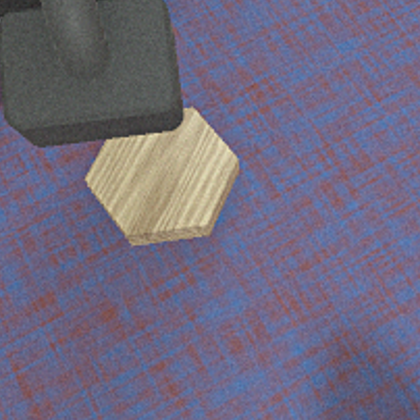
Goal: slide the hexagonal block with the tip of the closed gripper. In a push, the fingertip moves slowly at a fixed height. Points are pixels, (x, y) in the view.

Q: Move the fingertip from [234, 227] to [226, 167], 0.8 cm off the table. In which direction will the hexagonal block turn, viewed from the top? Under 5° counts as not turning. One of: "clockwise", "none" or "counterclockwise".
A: counterclockwise
